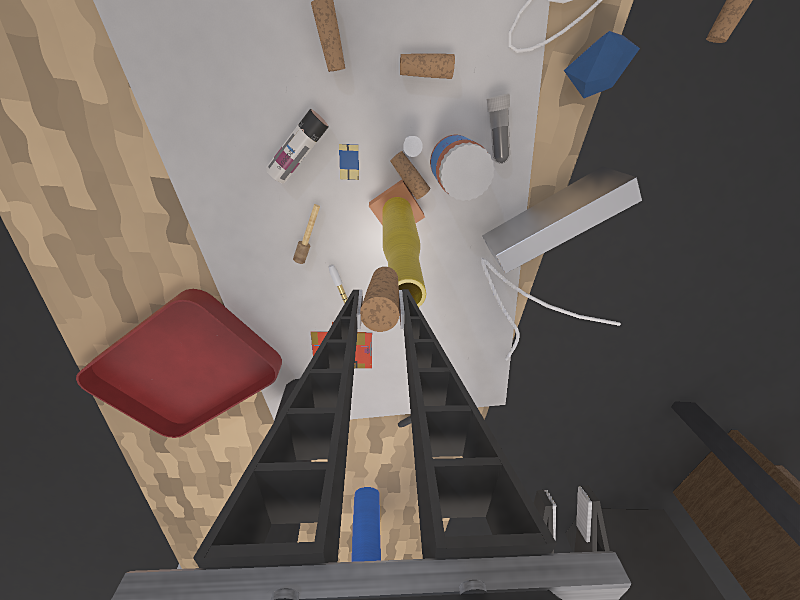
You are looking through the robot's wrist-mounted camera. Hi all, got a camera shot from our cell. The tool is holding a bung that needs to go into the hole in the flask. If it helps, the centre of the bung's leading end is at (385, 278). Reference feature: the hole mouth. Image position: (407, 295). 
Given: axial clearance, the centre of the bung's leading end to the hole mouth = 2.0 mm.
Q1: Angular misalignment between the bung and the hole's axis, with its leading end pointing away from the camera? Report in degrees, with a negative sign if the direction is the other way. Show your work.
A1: If it were straight, the bung would be seen about 28° from end-on
It's seen about 21° from end-on
Its tail end leans 28 - 21 = 7° toward the camera, so its leading end points away from the camera
Answer: 7
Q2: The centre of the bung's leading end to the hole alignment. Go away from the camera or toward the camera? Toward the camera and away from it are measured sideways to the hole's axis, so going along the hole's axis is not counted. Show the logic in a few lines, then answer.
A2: Leading end at (385, 278), hole at (407, 295)
Gap along the axis ≈ 2.0 mm
Pushed straight in, it lands at (385, 277)
Its miss has a component of 19.8 px toward the camera
Scale that way ≈ 1.48 px/mm
Offset = 19.8 / 1.48 = 13.4 mm
Answer: Away
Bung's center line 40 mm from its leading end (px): (380, 309)
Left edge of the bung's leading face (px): (372, 279)
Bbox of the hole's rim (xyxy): [393, 282, 422, 307]
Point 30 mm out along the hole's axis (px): (411, 324)
